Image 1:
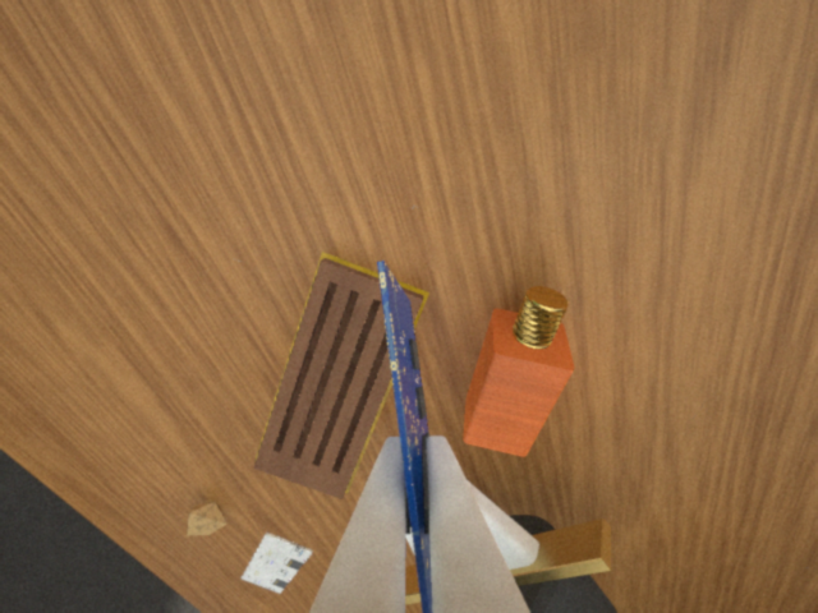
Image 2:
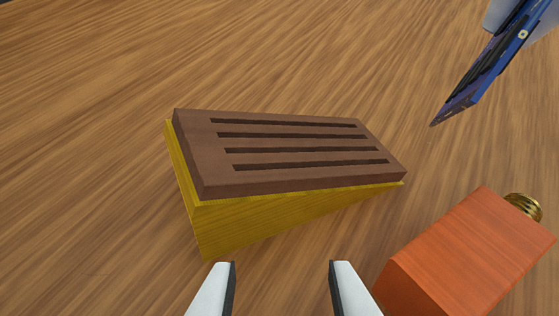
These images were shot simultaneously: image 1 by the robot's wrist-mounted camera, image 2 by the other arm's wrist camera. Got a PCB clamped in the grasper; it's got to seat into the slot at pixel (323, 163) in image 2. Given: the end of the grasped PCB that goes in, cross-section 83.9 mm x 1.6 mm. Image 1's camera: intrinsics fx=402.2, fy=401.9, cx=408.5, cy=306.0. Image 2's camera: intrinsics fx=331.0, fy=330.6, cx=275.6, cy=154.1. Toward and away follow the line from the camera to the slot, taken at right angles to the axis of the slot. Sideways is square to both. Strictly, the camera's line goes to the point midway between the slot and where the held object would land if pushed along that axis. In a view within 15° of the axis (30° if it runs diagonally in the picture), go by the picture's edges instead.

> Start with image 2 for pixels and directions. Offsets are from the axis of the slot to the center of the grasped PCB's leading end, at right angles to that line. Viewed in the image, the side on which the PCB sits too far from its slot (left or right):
Right
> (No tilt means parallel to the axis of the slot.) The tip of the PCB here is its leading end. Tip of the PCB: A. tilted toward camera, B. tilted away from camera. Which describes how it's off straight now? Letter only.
A
